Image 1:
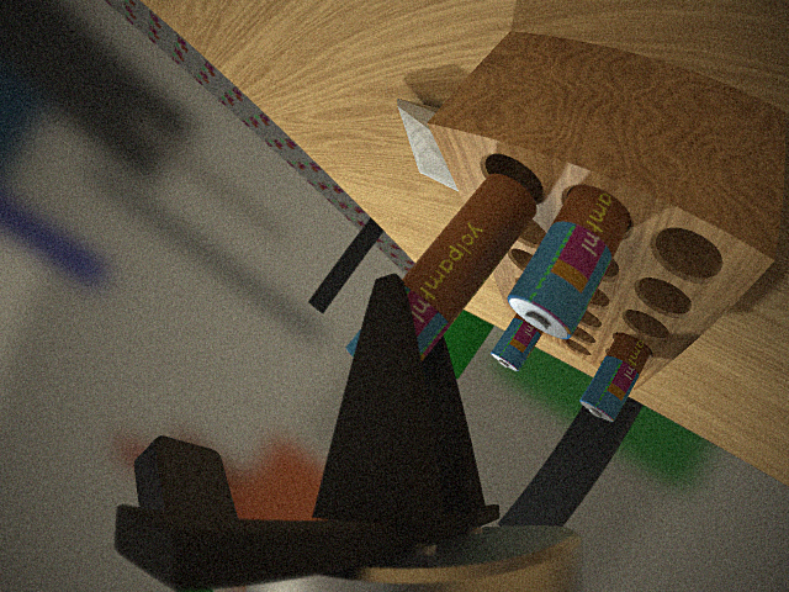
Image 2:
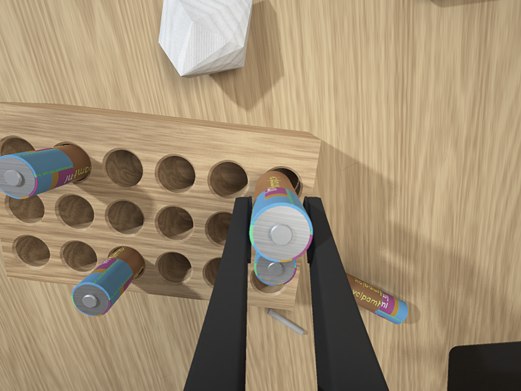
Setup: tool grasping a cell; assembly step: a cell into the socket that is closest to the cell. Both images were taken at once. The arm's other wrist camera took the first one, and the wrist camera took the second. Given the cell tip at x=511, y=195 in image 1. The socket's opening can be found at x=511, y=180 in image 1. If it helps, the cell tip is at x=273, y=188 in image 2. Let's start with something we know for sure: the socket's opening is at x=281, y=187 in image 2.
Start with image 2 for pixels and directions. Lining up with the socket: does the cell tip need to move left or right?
right
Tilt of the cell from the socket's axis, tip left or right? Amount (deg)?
left, 2 degrees
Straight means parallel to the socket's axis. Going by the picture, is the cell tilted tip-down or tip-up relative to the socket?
tip-down
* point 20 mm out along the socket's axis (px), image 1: x=476, y=231
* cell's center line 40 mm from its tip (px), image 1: x=429, y=298
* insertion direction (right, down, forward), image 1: [0.58, -0.81, 0.08]
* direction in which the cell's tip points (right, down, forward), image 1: [0.64, -0.77, 0.07]
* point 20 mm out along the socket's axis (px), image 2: x=282, y=198
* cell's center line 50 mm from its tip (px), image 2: x=278, y=218
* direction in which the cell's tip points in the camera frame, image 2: [0.00, -0.24, 0.97]
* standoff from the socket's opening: 2.5 mm
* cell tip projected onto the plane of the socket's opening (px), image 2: x=273, y=187
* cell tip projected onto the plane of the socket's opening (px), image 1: x=515, y=189
